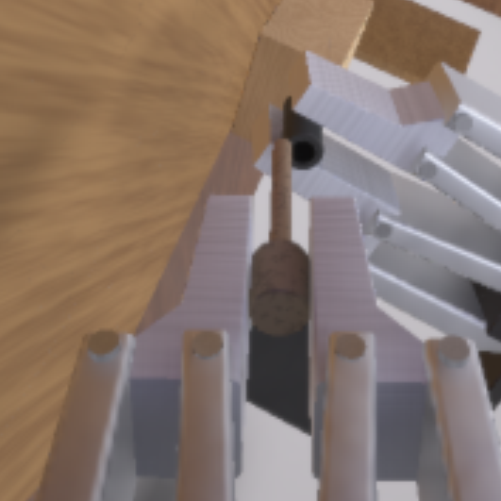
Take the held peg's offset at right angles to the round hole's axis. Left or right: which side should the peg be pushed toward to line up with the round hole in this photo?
right

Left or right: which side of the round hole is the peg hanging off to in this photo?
left

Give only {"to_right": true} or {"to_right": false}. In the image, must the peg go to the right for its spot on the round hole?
{"to_right": true}

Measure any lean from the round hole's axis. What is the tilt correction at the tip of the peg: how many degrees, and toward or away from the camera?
8° away from the camera

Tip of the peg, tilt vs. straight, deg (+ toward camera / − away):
8°

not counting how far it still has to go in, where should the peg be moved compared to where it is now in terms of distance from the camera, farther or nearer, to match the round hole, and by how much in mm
farther, 8 mm
